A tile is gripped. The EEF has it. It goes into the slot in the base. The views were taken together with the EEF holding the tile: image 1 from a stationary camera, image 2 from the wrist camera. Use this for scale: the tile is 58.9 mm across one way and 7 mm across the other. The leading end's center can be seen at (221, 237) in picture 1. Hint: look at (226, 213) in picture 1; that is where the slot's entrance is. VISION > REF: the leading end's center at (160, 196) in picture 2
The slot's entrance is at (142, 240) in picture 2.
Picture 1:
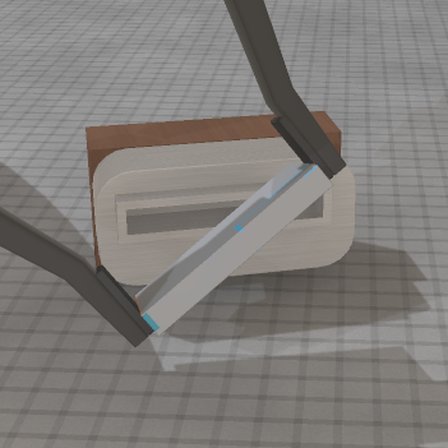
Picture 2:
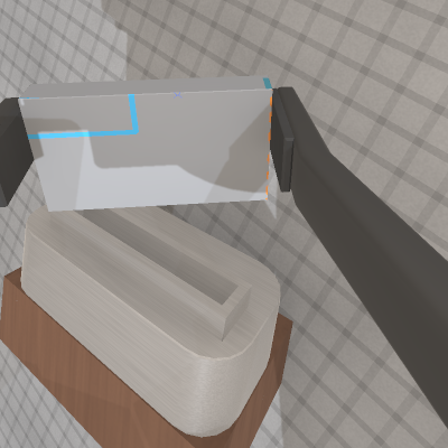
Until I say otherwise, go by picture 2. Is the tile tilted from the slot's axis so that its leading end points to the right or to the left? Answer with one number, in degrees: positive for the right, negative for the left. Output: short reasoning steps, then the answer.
Leading end at (160, 196)
30 mm back along its center line: (150, 105)
If it were straight, that would be at (175, 92)
The difference has a component of 21.7 px to the left
At about 3.91 px/mm, that's 21.7 / 3.91 = 5.5 mm
Its back end leans asin(5.5 / 30) = 11° that way, so its leading end points to the right
Final answer: 11

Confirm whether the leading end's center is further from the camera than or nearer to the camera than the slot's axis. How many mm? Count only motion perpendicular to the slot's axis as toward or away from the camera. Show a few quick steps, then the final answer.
Picture 2: leading end at (160, 196), slot at (142, 240)
Picture 1: leading end at (221, 237), slot at (226, 213)
Let g be the gap along the axis, d the offset away from picture 2's camera, and s the offset to the right in picture 2
s ≈ 3.5 mm
In picture 2 it looks 11.3 mm out along the axis: 0.82 g + 0.58 d - 0.01 s = 11.3
In picture 1 it looks 5.6 mm out along the axis: 0.43 g + 0.86 d + 0.28 s = 5.6
Solving: g = 15.5 mm, d = -2.4 mm
Final answer: 2.4 mm nearer

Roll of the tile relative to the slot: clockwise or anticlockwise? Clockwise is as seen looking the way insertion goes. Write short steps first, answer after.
Across its leading end, its midline runs from (53, 201) to (265, 190)
Matched to the slot, that would run from (90, 158) to (253, 246)
So it's rolled about 36° anticlockwise
Final answer: anticlockwise

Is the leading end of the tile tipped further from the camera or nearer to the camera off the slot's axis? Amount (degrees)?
16° further
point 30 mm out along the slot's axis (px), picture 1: (245, 256)
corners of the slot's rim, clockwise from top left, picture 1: (125, 209), (323, 192), (323, 217), (127, 235)
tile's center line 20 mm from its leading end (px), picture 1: (231, 243)
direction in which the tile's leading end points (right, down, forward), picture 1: [-0.20, -0.03, 0.98]
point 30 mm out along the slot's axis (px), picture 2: (155, 142)
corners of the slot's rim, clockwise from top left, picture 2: (64, 204), (85, 195), (238, 285), (222, 305)
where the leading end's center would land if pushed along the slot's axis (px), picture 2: (153, 247)
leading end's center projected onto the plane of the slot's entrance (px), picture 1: (213, 215)

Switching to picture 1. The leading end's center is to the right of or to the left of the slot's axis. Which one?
left

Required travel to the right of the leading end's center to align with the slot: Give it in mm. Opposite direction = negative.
4.0
